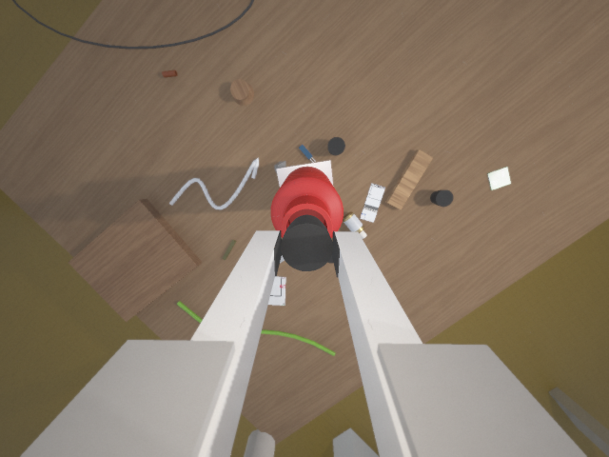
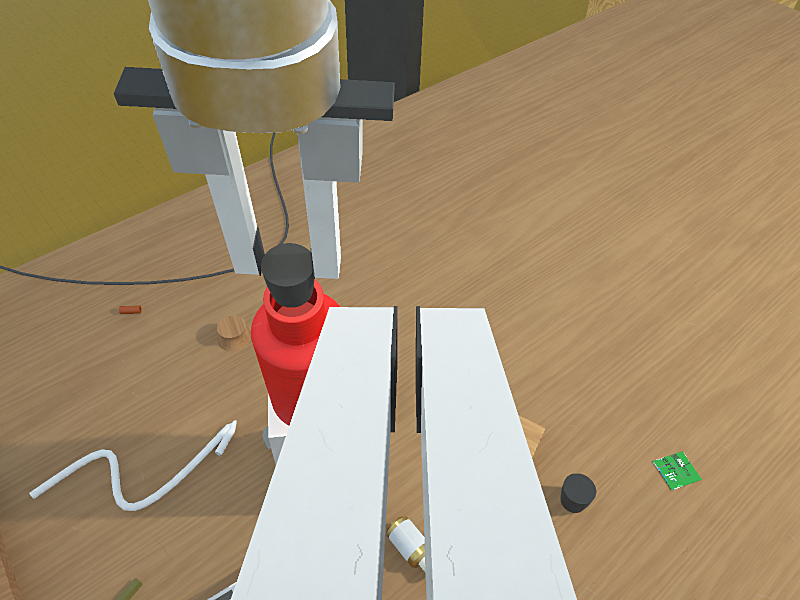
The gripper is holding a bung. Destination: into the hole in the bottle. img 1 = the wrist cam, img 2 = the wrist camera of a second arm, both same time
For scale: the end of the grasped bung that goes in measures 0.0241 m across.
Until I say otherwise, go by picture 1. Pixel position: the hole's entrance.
(306, 228)
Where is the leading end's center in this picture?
(306, 231)
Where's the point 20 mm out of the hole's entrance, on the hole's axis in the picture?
(306, 241)
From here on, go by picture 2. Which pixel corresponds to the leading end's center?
(292, 290)
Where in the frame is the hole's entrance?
(293, 296)
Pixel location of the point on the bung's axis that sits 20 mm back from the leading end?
(288, 267)
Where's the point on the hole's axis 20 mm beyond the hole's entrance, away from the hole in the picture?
(289, 274)
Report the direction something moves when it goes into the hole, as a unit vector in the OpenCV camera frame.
[-0.04, 0.54, 0.84]
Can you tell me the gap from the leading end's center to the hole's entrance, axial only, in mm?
5.6 mm
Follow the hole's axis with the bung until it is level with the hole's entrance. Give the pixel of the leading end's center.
(293, 296)
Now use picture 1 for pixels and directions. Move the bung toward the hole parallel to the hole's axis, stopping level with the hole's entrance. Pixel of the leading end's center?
(306, 228)
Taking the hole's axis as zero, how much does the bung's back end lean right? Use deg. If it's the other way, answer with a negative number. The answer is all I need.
0
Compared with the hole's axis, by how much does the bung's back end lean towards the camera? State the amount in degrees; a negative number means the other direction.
0
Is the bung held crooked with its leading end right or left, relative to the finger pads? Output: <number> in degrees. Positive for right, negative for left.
0
